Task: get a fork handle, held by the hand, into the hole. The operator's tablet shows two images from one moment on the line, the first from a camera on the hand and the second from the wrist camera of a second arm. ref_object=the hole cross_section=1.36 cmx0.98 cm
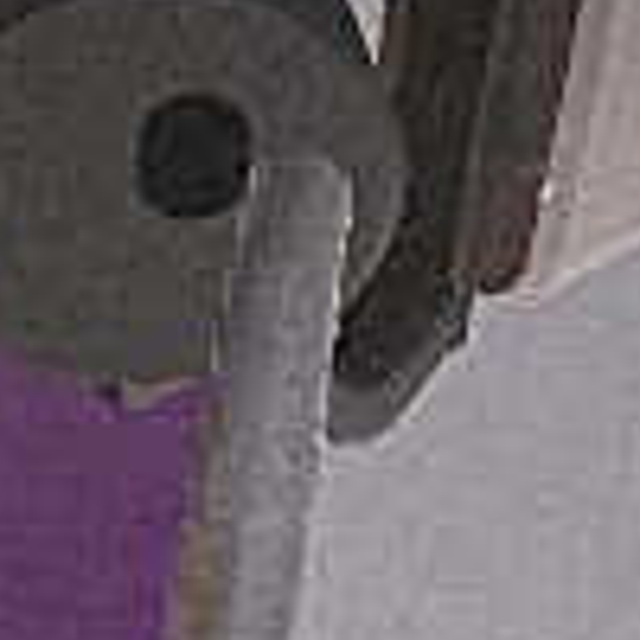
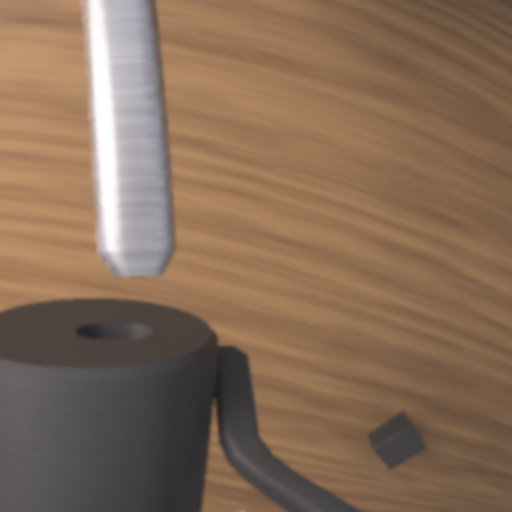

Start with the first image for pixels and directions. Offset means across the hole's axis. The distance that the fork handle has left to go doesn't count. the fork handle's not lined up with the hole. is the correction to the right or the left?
to the left

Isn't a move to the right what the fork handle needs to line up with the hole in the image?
No

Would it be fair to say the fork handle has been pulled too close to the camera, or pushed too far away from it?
pulled

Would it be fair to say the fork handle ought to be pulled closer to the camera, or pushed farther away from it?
pushed

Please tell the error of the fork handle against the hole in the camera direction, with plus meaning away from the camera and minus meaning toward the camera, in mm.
-1.1 mm

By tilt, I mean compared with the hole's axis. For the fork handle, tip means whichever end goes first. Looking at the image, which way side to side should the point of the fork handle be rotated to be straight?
Left
